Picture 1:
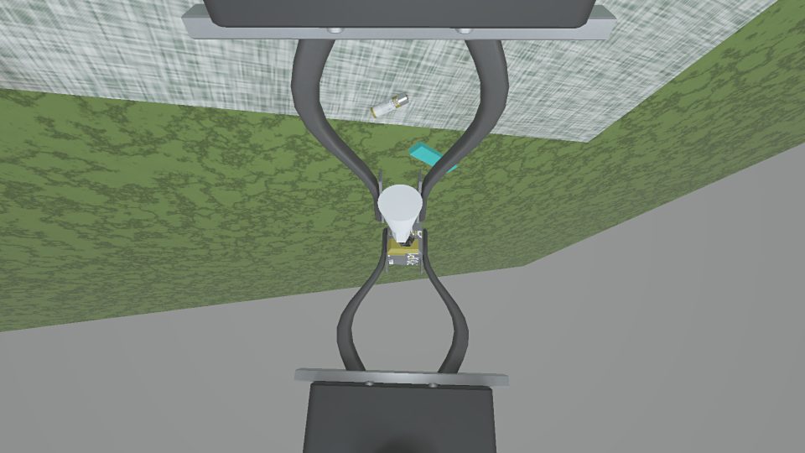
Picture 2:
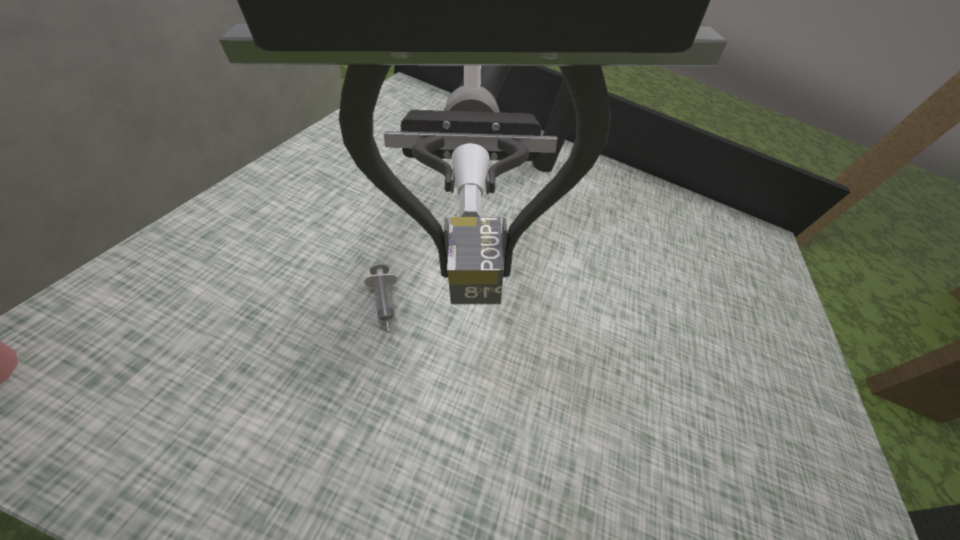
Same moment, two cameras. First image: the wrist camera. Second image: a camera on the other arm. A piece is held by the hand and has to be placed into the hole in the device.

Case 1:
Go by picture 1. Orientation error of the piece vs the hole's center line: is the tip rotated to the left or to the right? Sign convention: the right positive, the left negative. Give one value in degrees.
0.3
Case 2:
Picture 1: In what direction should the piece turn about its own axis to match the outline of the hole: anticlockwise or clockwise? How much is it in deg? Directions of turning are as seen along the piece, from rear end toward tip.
Clockwise, 1.7°
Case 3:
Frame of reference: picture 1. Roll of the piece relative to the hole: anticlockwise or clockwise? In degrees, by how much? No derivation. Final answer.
Anticlockwise, 1.7°
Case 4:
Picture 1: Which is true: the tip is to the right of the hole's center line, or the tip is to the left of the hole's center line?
Left
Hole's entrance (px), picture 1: (405, 238)
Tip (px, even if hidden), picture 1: (401, 235)
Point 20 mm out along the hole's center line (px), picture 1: (406, 227)
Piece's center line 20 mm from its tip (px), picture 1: (400, 223)
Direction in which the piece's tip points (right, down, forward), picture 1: [0.00, 0.35, 0.94]
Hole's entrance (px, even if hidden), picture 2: (476, 228)
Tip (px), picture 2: (470, 218)
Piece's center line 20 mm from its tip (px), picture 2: (470, 190)
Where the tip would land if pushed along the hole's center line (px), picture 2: (470, 228)
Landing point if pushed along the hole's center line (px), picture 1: (401, 238)
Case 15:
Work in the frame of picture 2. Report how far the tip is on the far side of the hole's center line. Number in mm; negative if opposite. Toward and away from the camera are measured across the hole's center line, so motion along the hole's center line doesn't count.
-0.1
